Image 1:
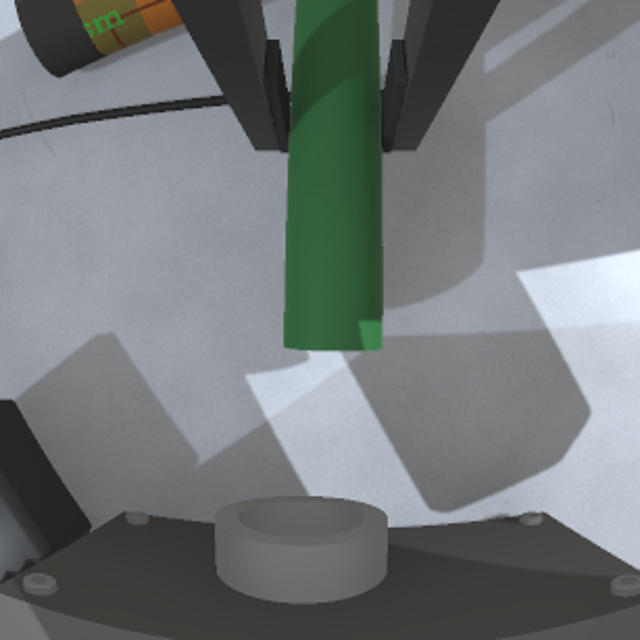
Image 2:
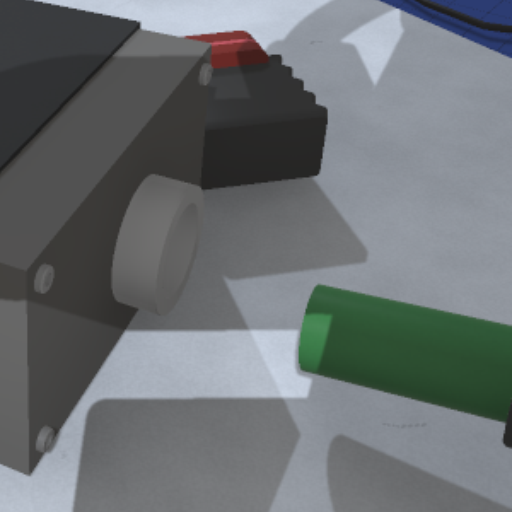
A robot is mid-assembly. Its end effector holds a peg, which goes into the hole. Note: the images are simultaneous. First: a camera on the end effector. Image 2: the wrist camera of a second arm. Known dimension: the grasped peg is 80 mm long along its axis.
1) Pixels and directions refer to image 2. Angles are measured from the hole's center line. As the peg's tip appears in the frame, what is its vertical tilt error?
Tip tilted down
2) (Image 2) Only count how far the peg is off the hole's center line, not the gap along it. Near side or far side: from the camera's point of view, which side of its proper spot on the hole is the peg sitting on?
Near side
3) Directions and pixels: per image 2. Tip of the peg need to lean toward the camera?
Yes
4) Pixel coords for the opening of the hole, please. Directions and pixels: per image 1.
(301, 517)
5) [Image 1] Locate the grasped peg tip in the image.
(333, 347)
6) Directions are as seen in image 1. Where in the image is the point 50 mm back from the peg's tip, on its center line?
(335, 92)
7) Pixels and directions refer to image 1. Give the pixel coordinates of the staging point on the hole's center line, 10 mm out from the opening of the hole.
(300, 463)
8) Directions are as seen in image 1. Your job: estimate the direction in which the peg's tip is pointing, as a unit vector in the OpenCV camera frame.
[-0.01, 0.98, -0.20]
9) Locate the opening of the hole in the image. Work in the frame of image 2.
(180, 250)
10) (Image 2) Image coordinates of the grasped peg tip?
(311, 327)
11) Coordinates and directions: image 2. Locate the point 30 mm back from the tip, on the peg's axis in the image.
(468, 364)
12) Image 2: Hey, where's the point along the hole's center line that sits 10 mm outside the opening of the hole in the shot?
(224, 263)
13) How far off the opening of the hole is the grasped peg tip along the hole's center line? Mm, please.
30.7 mm
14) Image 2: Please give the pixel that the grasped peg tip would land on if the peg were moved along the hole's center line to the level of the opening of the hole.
(170, 283)
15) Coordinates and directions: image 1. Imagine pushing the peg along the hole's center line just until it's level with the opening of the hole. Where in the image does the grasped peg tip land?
(333, 509)
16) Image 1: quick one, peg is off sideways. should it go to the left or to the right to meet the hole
to the left
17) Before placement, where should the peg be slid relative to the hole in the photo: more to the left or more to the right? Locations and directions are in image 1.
It should be slid more to the left.
